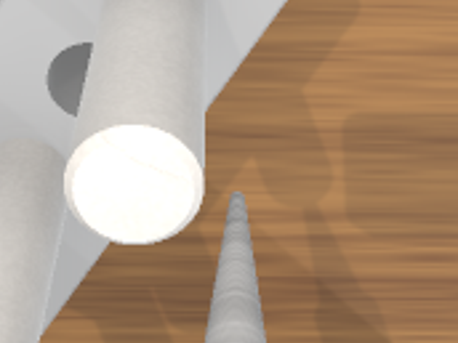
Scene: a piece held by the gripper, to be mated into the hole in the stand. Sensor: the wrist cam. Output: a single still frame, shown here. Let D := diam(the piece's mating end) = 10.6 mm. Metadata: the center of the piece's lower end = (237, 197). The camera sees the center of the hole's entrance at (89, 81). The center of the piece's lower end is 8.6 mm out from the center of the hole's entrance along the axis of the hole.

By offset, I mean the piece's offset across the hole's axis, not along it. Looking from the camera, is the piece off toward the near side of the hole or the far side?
Far side
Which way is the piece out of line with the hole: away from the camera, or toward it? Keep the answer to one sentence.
It is out of line away from the camera.
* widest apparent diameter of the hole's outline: 86 px
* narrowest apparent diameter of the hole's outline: 76 px
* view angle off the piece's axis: 32 degrees
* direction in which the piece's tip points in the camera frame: [-0.01, -0.42, 0.91]
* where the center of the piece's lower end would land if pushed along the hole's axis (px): (236, 168)
